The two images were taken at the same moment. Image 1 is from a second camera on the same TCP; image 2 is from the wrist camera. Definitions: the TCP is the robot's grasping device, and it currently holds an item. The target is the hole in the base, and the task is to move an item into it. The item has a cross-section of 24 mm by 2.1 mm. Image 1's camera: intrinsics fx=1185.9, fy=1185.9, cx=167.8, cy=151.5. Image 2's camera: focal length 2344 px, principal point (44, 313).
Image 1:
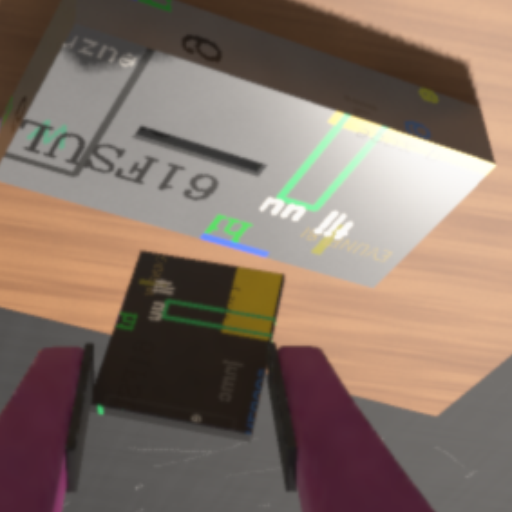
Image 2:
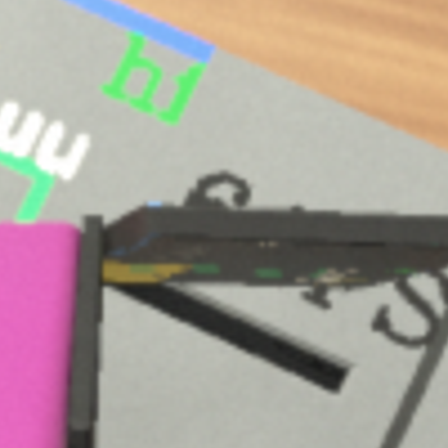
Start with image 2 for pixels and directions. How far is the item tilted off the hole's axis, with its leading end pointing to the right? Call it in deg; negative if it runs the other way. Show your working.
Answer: Leading end at (207, 270)
30 mm back along its center line: (323, 230)
If it were straight, that would be at (215, 173)
The difference has a component of 107.5 px to the right
At about 15.76 px/mm, that's 107.5 / 15.76 = 6.8 mm
Its rear end leans asin(6.8 / 30) = 13° that way, so its leading end points to the left
Final answer: -13
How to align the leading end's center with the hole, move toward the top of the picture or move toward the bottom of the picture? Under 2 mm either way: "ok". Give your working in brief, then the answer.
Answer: Leading end at (207, 270), hole at (216, 322)
Gap along the axis ≈ 26.3 mm
Pushed straight in, it lands at (202, 333)
Its miss has a component of 10.9 px toward the bottom of the picture
Scale that way ≈ 11.27 px/mm
Offset = 10.9 / 11.27 = 1.0 mm
Final answer: ok
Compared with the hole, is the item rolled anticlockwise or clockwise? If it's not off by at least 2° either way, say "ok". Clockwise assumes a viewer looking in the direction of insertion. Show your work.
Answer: Across its leading end, its midline runs from (207, 284) to (207, 257)
Matched to the hole, that would run from (201, 282) to (213, 258)
So it's rolled about 26° anticlockwise
Final answer: Anticlockwise
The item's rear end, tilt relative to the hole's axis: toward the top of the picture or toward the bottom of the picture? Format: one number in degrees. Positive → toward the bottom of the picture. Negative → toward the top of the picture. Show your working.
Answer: Leading end at (207, 270)
30 mm back along its center line: (323, 230)
If it were straight, that would be at (215, 173)
The difference has a component of 55.0 px toward the bottom of the picture
At about 15.28 px/mm, that's 55.0 / 15.28 = 3.6 mm
Its rear end leans asin(3.6 / 30) = 7° that way, so its leading end points toward the top of the picture
Final answer: +7
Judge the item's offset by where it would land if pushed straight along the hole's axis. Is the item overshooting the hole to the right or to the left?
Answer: left
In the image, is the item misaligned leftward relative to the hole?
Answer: Yes
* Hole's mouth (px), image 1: (200, 151)
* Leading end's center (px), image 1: (212, 265)
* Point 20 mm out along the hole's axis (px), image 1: (203, 239)
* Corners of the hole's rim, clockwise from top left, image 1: (140, 127), (263, 166), (257, 174), (135, 136)
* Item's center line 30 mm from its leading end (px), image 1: (171, 412)
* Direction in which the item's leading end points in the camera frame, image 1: [0.22, -0.63, 0.74]
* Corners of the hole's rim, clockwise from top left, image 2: (97, 250), (350, 369), (338, 394), (85, 275)
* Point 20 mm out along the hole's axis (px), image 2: (222, 275)
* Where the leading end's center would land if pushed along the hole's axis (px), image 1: (207, 147)
